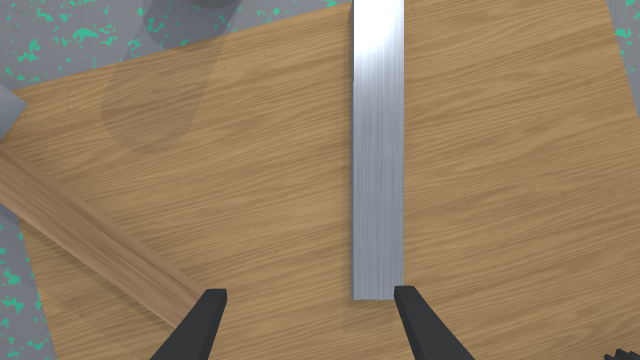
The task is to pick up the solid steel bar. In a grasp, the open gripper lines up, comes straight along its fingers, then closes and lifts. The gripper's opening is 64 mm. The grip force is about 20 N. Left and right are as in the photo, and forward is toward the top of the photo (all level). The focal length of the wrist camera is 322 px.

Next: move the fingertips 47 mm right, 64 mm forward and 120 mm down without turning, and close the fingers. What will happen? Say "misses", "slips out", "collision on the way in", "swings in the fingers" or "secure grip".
secure grip
